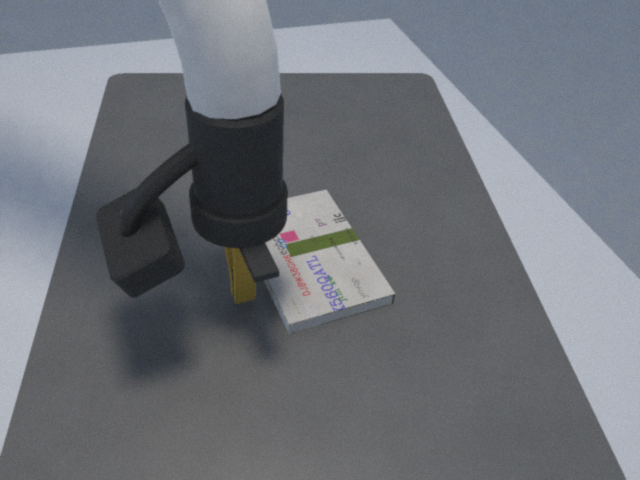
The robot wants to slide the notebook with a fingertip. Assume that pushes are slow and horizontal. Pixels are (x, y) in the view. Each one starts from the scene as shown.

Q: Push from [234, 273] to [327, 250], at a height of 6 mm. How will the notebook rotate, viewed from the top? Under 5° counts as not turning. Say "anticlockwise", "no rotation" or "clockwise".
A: no rotation

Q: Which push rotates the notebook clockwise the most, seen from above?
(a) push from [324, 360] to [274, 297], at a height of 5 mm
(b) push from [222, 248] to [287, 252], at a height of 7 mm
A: (a)

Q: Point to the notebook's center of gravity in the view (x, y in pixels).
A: [309, 254]

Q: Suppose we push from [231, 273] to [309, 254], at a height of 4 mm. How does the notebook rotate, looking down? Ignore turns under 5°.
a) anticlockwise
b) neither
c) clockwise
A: b

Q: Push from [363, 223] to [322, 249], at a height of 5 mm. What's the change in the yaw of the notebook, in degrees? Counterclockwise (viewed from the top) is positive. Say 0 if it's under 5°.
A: 0

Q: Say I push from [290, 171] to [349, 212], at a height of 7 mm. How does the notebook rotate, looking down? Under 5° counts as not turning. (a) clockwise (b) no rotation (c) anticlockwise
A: a

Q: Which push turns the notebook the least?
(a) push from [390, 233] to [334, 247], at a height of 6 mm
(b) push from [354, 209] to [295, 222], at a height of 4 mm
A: (a)

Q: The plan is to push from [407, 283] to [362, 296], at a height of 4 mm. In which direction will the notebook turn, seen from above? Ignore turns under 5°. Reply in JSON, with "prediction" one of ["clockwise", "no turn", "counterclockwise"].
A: {"prediction": "clockwise"}

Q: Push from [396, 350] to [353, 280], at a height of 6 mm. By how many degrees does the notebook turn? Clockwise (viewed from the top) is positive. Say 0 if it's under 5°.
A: -6

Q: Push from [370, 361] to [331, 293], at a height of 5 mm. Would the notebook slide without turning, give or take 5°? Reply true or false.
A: true

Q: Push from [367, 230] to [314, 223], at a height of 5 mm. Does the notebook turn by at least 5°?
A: Yes

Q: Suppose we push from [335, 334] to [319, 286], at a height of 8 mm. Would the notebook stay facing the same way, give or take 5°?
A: Yes
